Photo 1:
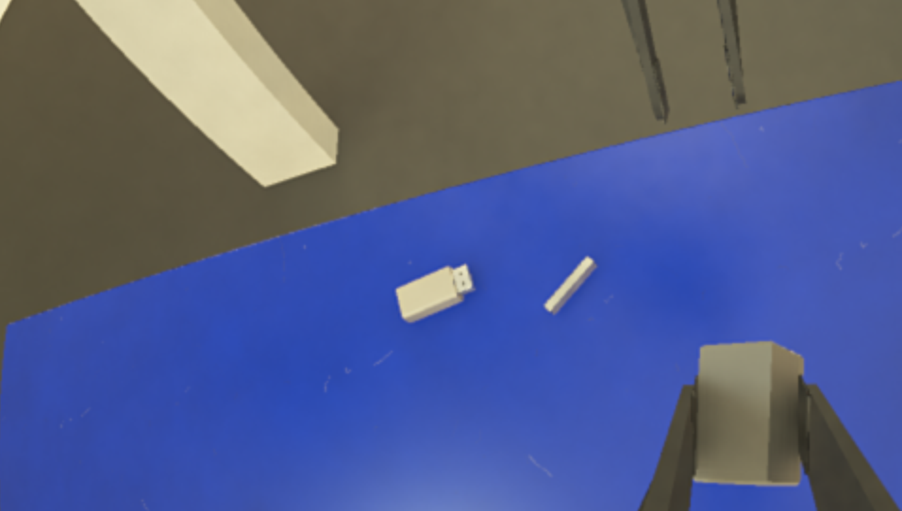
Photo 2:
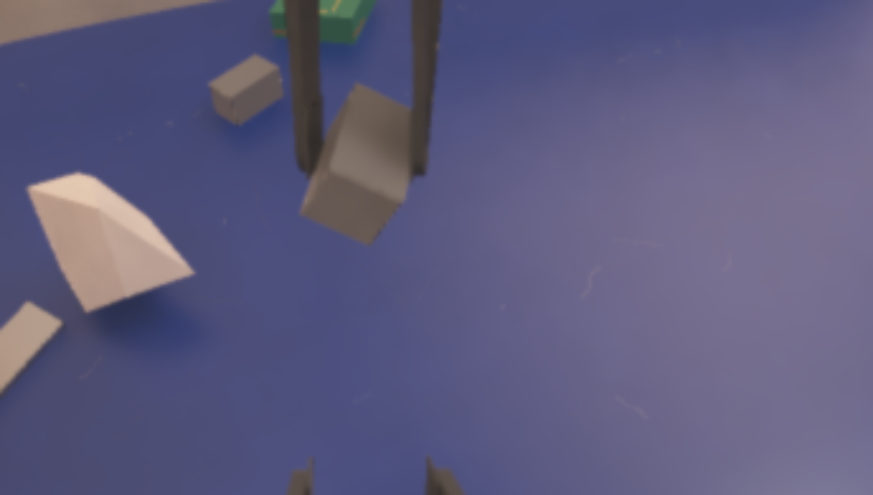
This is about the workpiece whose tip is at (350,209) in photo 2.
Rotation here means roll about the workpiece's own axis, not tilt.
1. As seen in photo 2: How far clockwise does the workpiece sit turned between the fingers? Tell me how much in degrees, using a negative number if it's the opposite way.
29
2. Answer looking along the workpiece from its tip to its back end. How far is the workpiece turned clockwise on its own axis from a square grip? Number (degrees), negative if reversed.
29
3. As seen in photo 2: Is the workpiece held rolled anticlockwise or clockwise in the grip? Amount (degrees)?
29° clockwise
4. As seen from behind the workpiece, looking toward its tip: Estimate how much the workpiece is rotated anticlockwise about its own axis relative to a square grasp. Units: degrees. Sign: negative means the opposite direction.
29
